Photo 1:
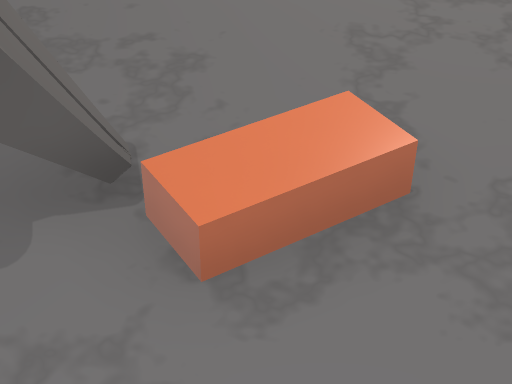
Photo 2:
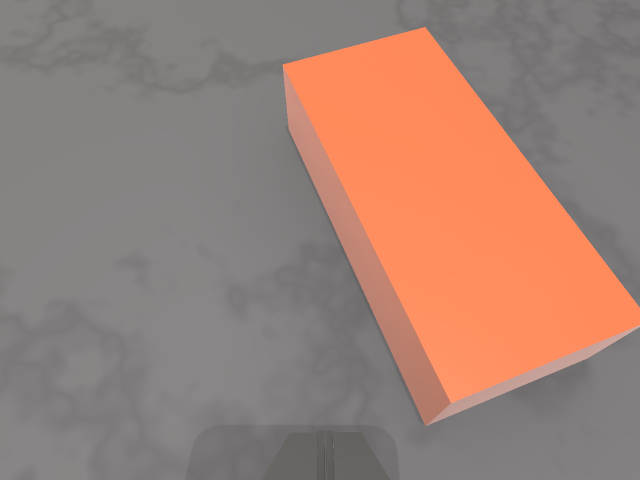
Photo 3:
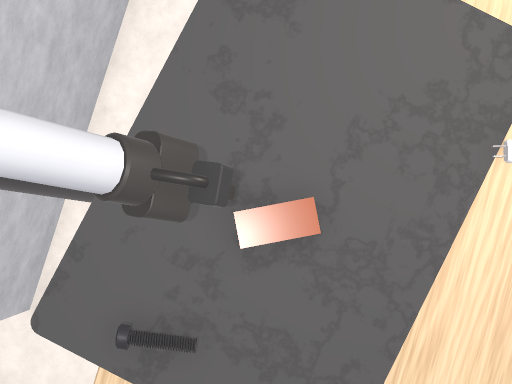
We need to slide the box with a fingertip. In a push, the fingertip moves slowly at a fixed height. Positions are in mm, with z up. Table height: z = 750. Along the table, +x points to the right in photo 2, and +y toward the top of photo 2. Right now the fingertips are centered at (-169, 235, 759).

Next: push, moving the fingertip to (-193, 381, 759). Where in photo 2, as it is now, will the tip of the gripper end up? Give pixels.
(257, 18)

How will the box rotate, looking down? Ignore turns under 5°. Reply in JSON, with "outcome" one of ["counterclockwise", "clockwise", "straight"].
{"outcome": "straight"}

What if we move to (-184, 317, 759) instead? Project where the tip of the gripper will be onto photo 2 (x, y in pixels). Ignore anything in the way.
(273, 155)
